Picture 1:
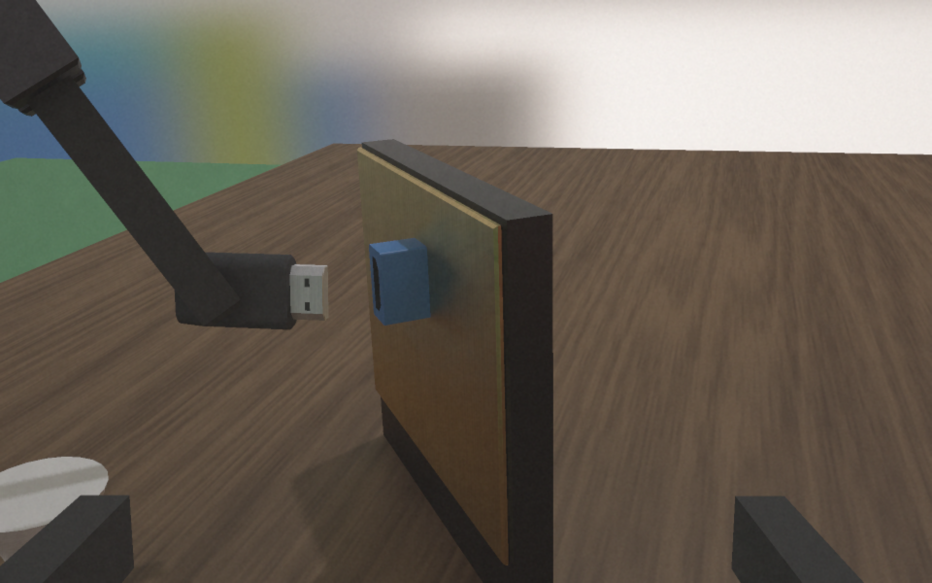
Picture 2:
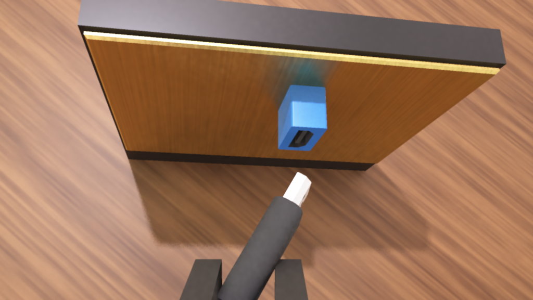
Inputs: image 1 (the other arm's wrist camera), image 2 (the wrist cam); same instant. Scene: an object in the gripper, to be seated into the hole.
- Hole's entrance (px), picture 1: (376, 284)
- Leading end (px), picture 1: (325, 293)
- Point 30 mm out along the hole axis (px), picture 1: (261, 303)
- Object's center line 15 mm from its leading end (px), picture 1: (269, 291)
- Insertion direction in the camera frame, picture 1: [0.92, -0.16, 0.35]
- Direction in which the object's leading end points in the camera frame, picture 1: [0.99, 0.03, -0.14]
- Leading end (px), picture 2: (302, 184)
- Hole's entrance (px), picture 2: (301, 139)
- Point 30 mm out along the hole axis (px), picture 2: (303, 241)
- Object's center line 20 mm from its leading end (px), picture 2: (268, 244)
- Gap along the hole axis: 13.7 mm
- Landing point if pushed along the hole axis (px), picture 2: (301, 139)
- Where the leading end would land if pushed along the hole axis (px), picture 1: (377, 285)

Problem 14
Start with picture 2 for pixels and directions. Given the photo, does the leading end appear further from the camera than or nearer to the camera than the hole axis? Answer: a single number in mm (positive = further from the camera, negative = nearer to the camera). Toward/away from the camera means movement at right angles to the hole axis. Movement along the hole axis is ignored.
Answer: 0.1

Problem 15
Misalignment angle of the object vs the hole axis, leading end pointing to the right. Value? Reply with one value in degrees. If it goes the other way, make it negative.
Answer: 29.0

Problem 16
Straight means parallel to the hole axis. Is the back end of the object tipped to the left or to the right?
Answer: left

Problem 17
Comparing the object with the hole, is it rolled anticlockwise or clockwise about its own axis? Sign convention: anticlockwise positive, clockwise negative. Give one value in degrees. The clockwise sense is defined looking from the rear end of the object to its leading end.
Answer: 9.6

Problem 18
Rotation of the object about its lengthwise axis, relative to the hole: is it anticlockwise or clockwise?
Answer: Anticlockwise

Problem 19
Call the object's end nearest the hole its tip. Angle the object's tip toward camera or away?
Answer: toward

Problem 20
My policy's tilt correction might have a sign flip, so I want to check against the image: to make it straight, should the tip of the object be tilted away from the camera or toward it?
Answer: The tip should be tilted toward the camera.

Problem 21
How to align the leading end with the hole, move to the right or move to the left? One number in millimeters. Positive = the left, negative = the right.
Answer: 0.1

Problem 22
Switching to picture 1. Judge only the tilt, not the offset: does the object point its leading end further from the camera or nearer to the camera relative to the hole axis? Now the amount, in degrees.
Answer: 28.6° nearer

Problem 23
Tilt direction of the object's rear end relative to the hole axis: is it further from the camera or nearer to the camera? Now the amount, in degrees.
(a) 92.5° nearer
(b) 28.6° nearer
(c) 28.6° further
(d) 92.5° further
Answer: c
